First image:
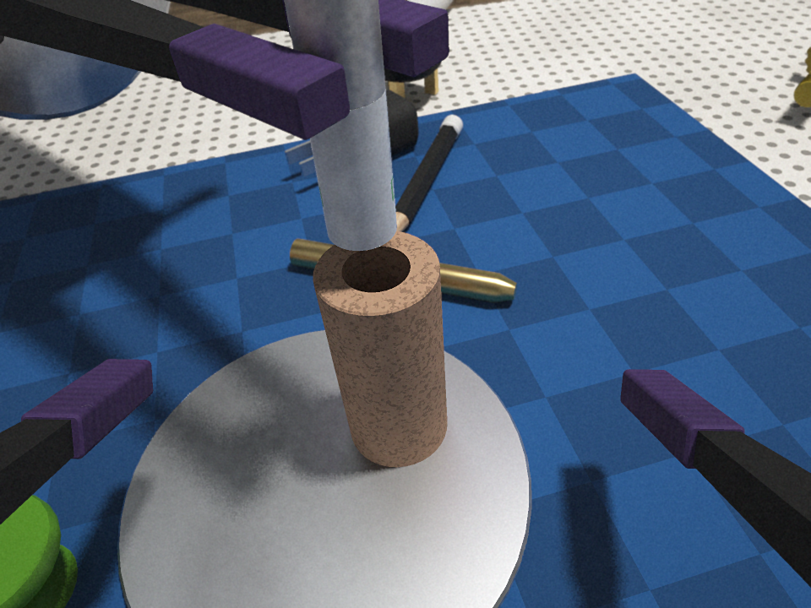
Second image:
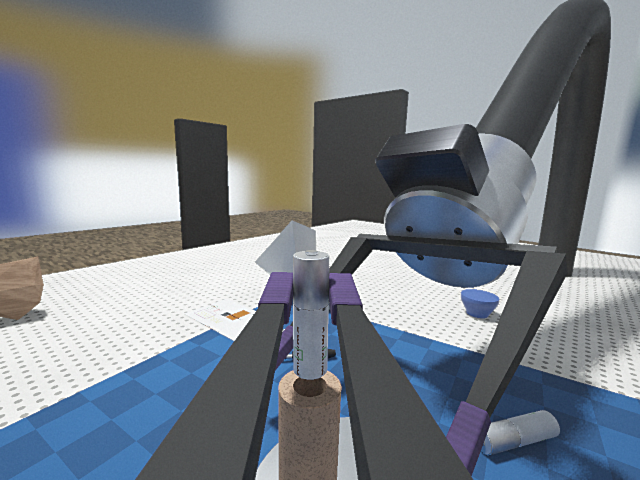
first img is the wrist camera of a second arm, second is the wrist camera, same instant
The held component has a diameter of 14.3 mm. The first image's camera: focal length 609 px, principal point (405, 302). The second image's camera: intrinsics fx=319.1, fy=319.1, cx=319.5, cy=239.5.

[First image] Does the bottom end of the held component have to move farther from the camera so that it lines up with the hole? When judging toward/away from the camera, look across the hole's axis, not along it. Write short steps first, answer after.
The first image: tip at (362, 229), hole at (376, 268)
The second image: tip at (310, 369), hole at (310, 385)
Let g be the gap along the axis, d the offset away from the first image's camera, and s the offset to the right in the first image
s ≈ -1.6 mm
In the first image it looks 8.2 mm out along the axis: 0.75 g + 0.66 d + 0.01 s = 8.2
In the second image it looks 5.9 mm out along the axis: 0.8 g - 0.45 d + 0.39 s = 5.9
Solving: g = 9.2 mm, d = 1.9 mm
Answer: No
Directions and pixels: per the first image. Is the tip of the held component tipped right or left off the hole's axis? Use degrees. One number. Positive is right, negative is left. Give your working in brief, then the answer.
Tip at (362, 229)
30 mm back along its center line: (343, 90)
If it were straight, that would be at (340, 90)
The difference has a component of 3.4 px right
At about 5.88 px/mm, that's 3.4 / 5.88 = 0.6 mm
Its rear end leans asin(0.6 / 30) = 1° that way, so its tip points left
Answer: -1
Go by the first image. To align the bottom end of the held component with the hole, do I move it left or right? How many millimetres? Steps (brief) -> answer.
Tip at (362, 229), hole at (376, 268)
Gap along the axis ≈ 9.2 mm
Pushed straight in, it lands at (367, 263)
Its miss has a component of 7.4 px left
Scale that way ≈ 4.67 px/mm
Offset = 7.4 / 4.67 = 1.6 mm
Answer: 1.6 mm right
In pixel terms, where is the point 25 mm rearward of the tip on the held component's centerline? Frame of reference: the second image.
(310, 314)
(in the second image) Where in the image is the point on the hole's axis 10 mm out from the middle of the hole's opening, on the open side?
(310, 364)
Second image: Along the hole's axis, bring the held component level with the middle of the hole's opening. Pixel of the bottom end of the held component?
(309, 389)
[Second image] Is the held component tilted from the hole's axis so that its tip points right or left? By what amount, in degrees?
1 degree right
